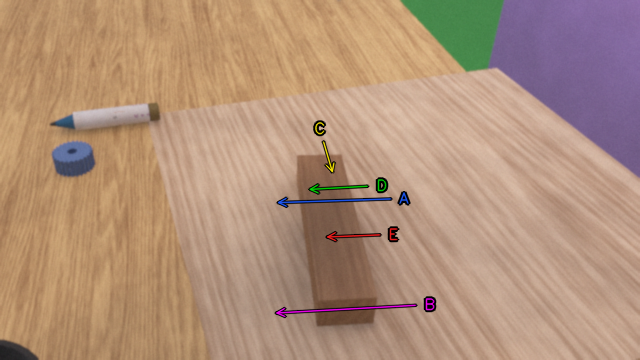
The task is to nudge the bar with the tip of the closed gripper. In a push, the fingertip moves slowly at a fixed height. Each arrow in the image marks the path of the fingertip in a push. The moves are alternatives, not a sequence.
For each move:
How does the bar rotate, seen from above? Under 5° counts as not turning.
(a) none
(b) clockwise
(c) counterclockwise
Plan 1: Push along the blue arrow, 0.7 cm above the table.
c
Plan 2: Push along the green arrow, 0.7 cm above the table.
c
